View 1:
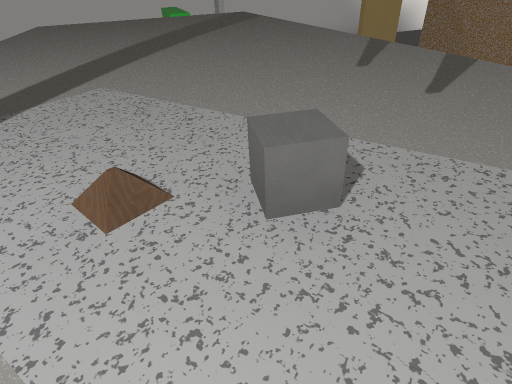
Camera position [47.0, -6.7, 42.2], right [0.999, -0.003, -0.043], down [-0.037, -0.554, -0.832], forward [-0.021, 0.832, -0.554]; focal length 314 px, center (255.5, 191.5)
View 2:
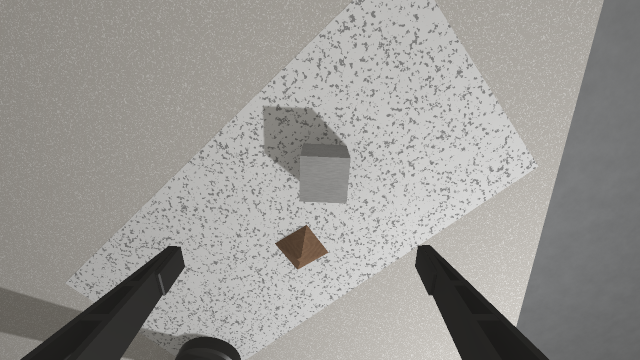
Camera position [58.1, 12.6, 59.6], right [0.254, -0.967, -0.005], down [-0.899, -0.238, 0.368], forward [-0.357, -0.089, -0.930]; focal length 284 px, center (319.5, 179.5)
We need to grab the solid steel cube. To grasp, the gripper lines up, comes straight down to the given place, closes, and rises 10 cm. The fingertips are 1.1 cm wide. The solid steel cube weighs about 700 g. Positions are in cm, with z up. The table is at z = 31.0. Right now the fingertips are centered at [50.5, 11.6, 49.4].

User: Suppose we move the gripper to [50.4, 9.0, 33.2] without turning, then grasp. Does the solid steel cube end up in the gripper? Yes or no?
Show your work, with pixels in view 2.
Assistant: Open fingertips: [284, 159] and [388, 159]
Their height above the table: 2.2 cm
Way in: clear.
The fingers overlap it by 2.3 cm from their tips.
Width at the pads: 4.6 cm
Once gripped, the pads press on it head-on.
Weight: about 700 g
Center of mass: [323, 172], 1.3 cm horizontally from the middle of where it's gripped
The pads can hold that.
Answer: Yes

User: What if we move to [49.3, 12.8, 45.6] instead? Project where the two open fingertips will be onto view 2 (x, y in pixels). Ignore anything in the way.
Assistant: [189, 226] and [366, 225]

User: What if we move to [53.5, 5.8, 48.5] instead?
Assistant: [329, 216] and [557, 215]
